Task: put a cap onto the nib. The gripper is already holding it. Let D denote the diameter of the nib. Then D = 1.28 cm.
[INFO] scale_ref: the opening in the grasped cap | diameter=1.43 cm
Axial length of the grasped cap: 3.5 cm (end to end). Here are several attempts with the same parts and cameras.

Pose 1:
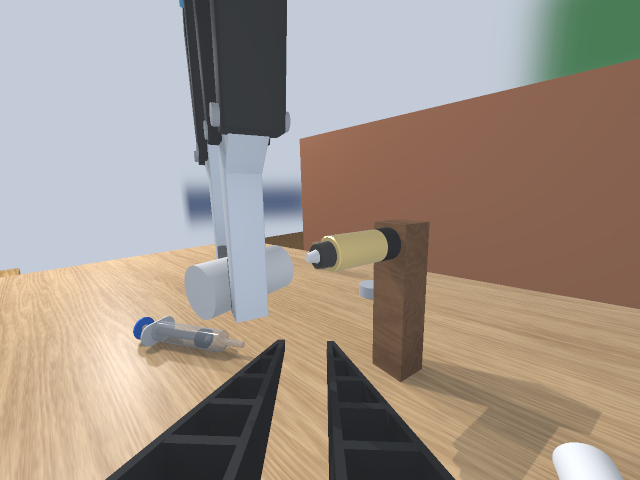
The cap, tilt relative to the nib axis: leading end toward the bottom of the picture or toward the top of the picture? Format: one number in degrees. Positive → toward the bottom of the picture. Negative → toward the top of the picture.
-6

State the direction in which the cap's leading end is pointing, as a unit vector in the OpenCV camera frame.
[0.61, -0.19, 0.77]

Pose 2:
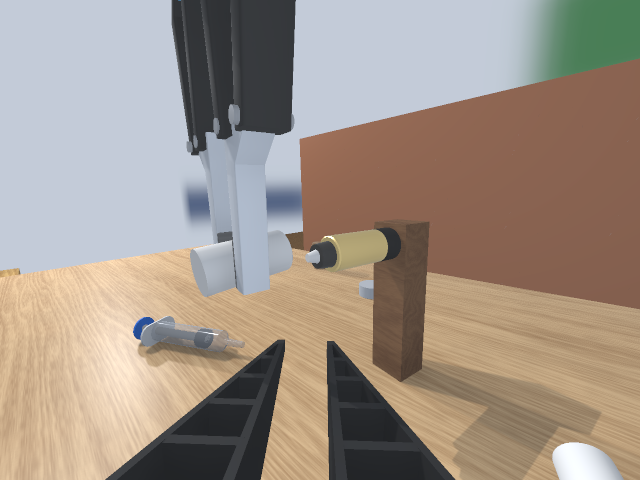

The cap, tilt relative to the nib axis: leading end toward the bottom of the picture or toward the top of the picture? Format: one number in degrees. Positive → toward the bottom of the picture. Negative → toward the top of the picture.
-6

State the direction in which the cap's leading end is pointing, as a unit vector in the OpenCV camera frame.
[0.77, -0.23, 0.59]

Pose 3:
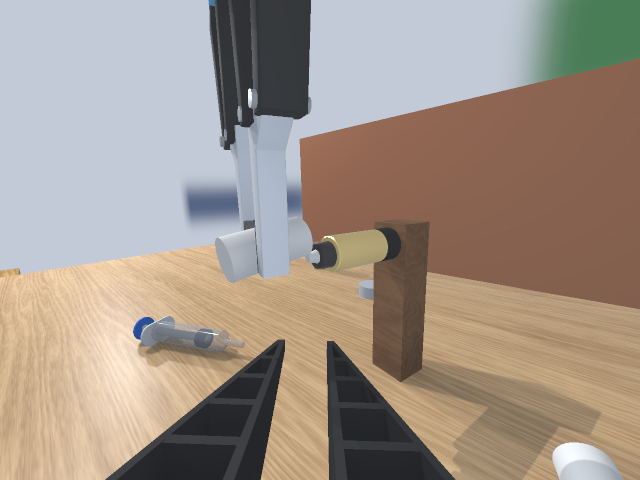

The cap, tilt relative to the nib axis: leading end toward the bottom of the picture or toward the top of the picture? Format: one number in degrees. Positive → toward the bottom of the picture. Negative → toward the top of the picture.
-9

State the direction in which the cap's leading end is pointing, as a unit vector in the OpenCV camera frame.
[0.79, -0.29, 0.54]

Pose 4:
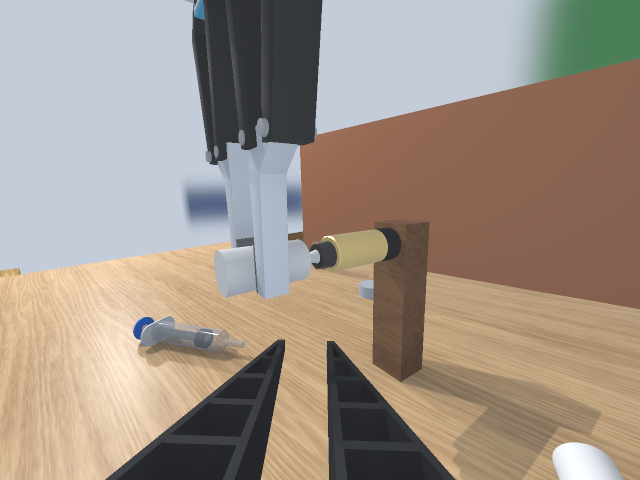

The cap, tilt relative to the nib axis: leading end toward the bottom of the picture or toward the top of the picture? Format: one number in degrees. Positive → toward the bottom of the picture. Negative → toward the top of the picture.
0

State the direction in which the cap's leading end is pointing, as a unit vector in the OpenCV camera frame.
[0.82, -0.13, 0.55]

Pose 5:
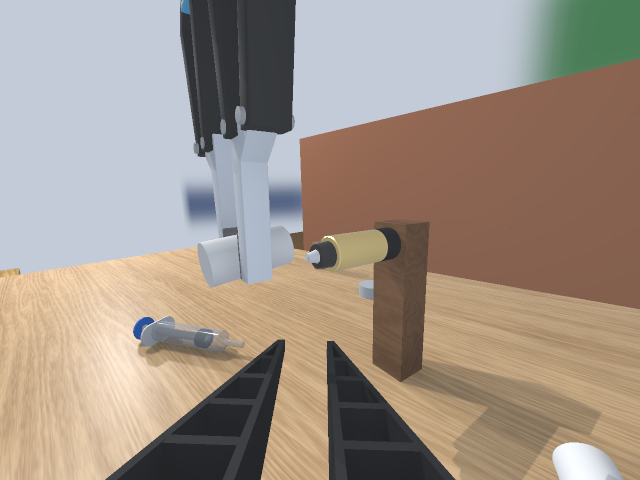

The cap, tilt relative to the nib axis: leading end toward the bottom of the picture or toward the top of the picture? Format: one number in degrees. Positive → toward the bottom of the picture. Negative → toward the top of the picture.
-6

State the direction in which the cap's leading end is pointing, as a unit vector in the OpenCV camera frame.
[0.79, -0.24, 0.56]

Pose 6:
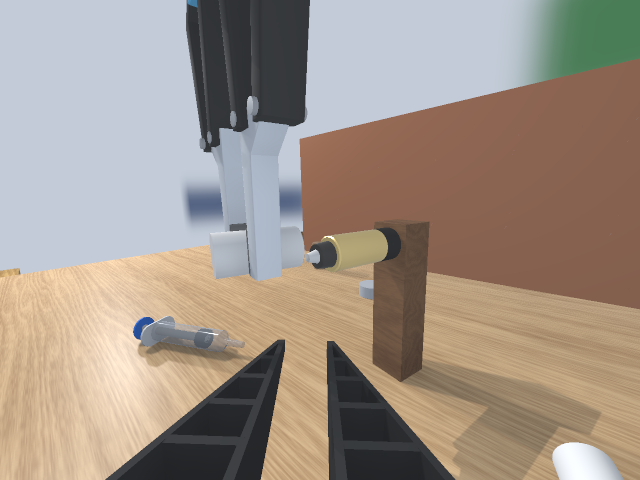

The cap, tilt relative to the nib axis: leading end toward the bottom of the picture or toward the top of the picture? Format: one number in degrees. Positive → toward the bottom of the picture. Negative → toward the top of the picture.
2

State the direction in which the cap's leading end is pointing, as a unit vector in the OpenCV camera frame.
[0.90, -0.11, 0.42]

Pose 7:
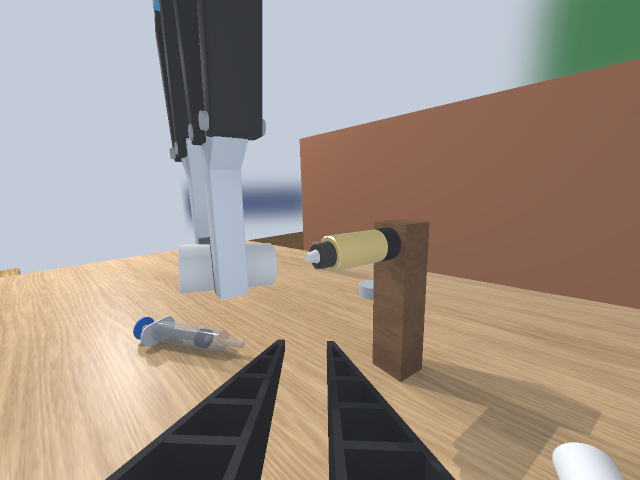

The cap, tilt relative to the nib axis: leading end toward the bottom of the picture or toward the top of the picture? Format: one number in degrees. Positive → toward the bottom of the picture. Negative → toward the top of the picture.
7

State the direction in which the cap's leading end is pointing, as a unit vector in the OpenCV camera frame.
[0.87, -0.03, 0.48]

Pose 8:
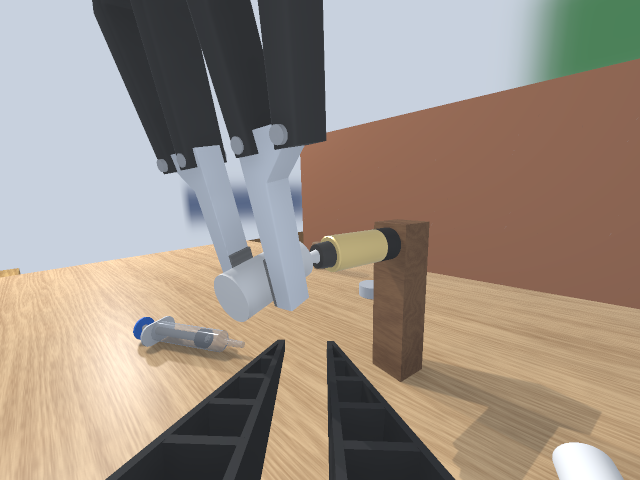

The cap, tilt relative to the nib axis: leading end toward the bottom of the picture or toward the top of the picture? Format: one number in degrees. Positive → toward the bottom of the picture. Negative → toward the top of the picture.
-16

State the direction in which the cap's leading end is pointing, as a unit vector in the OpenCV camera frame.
[0.58, -0.37, 0.73]
